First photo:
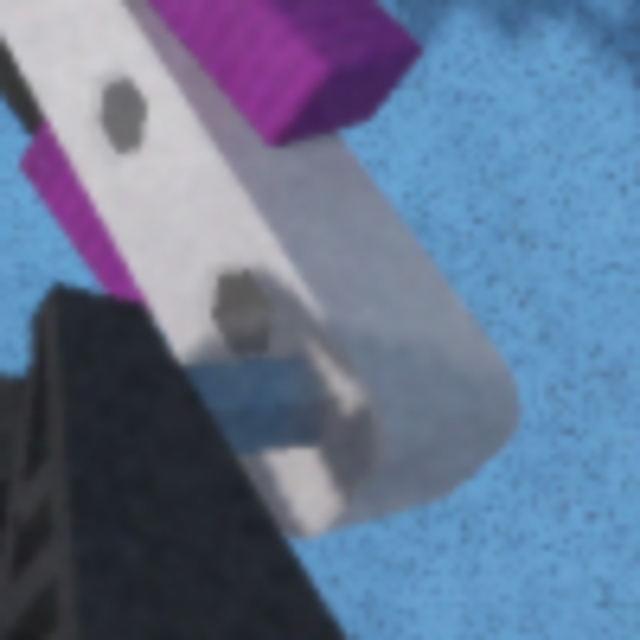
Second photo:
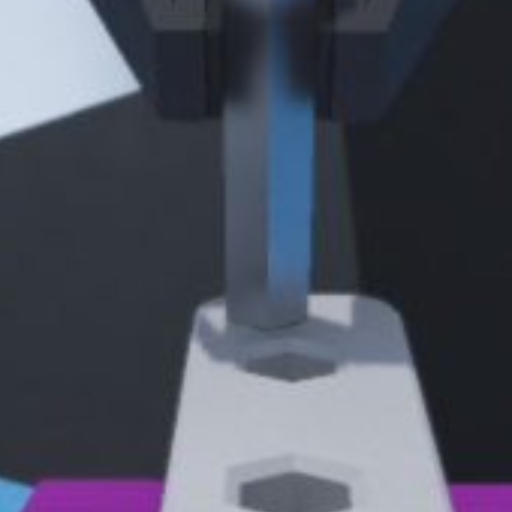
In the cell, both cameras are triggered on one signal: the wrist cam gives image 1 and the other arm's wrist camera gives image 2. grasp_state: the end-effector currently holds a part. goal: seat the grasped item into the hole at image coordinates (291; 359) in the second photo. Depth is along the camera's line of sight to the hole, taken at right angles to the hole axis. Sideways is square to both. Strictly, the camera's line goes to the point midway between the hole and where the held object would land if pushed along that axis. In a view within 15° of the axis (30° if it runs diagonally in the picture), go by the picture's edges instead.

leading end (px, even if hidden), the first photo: (299, 400)
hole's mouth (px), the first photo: (234, 315)
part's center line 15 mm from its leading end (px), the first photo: (143, 414)
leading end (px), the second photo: (267, 315)
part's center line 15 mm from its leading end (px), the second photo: (268, 134)
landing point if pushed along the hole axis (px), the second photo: (267, 320)
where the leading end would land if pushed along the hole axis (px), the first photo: (303, 399)
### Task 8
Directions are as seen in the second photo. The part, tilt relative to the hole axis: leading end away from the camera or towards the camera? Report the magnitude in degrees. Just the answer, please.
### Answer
6° away
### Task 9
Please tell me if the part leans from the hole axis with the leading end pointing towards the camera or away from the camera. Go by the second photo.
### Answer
away
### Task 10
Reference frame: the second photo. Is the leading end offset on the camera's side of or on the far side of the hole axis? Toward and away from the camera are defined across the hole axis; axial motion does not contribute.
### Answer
far side
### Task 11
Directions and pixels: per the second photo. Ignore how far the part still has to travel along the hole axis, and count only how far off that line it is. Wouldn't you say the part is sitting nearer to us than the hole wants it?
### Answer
No
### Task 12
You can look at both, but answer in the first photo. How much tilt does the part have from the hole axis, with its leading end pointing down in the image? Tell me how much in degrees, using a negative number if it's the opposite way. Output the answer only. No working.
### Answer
5
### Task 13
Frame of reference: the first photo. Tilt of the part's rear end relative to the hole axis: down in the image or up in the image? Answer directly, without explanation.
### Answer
up
